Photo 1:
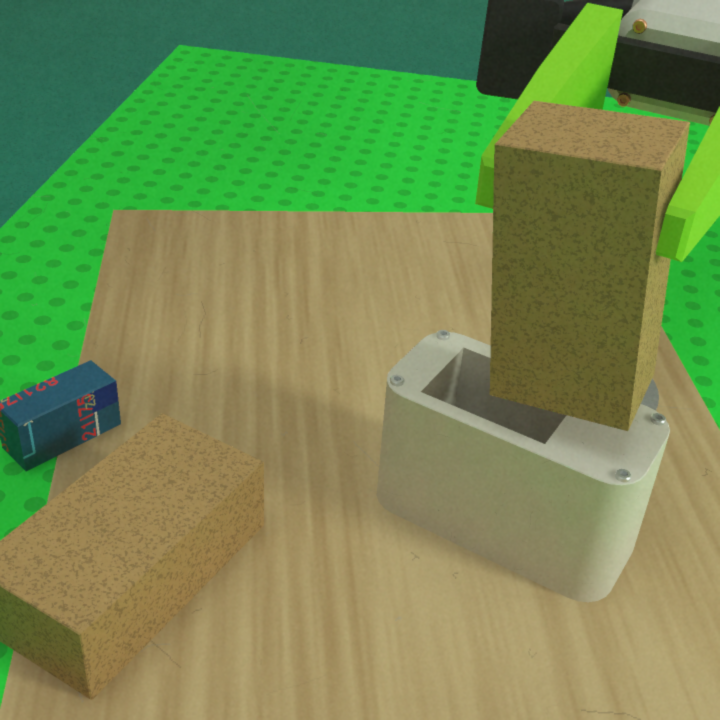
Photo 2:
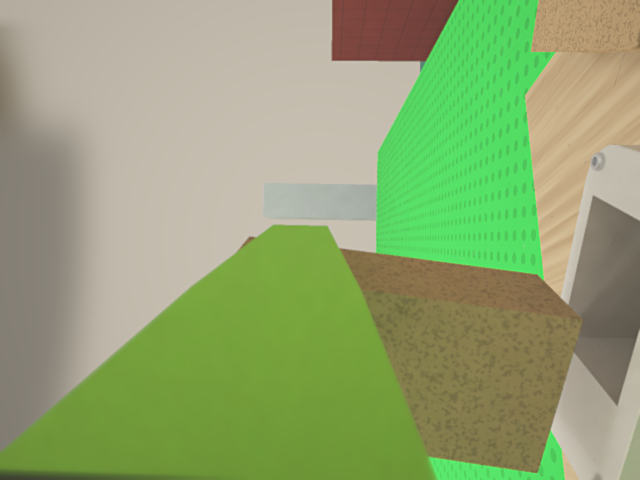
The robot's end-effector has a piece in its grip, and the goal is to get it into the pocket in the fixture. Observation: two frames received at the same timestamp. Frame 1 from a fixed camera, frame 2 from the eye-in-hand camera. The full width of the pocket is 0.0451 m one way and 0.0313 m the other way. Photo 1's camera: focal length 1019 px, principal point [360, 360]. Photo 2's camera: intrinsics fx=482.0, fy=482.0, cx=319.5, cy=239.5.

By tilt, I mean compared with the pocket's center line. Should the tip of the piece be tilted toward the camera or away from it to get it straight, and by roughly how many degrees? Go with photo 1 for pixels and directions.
Toward the camera, 2°
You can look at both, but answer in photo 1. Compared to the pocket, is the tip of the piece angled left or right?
Right.
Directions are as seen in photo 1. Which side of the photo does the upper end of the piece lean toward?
The left.
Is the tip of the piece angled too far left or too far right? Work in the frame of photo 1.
Too far right
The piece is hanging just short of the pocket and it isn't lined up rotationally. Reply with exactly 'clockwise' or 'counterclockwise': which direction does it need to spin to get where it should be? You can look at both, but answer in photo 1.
clockwise
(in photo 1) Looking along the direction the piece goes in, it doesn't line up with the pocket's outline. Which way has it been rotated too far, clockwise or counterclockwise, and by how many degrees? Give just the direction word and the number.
counterclockwise 5
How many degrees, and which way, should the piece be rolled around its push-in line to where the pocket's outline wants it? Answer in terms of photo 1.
5° clockwise.
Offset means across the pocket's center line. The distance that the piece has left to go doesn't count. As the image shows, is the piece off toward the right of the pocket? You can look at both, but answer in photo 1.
Yes
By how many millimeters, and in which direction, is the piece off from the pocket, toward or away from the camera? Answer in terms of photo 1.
6.1 mm toward the camera
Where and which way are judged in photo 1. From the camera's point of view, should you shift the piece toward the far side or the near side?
The far side
